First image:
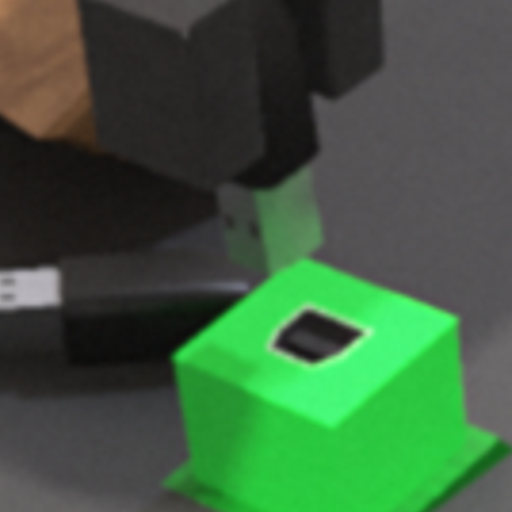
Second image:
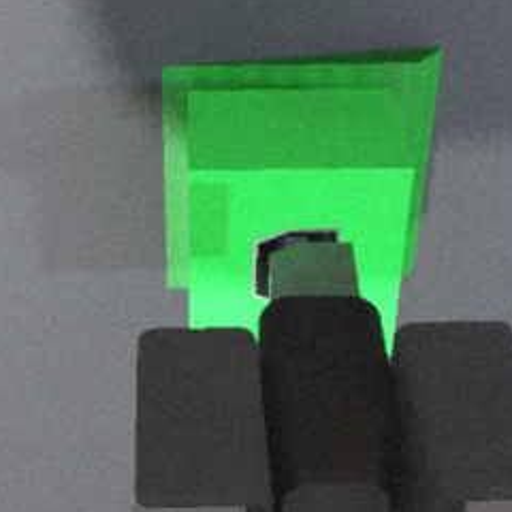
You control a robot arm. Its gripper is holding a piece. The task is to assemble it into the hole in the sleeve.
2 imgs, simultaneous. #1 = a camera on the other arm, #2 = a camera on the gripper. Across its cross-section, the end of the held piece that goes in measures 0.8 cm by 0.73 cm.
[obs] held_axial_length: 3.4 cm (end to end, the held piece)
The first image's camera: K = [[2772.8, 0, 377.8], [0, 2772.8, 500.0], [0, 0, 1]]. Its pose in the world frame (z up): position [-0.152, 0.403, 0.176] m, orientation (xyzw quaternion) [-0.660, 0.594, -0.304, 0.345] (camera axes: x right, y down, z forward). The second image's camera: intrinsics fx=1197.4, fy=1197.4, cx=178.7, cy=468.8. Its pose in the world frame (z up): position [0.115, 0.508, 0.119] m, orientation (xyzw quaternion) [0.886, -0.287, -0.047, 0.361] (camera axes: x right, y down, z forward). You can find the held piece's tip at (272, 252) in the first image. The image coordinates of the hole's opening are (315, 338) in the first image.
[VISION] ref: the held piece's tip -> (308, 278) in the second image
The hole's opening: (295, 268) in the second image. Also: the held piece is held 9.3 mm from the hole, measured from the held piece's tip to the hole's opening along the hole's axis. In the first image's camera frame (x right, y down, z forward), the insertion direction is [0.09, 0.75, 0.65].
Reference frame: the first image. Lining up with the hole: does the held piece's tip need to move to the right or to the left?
right
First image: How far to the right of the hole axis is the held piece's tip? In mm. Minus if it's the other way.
-3
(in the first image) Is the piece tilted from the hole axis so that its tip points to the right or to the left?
right
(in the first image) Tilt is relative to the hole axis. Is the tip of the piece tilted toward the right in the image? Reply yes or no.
yes
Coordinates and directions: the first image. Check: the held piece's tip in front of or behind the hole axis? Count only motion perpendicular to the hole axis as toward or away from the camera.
behind
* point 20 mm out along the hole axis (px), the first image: (295, 184)
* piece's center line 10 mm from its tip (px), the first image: (258, 174)
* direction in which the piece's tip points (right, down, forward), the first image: [0.13, 0.75, 0.65]
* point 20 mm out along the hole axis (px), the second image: (311, 393)
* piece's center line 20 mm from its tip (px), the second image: (322, 412)
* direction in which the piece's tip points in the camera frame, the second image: [0.03, -0.65, 0.76]
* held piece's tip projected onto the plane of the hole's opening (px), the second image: (301, 225)
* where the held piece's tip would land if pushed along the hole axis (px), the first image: (282, 321)
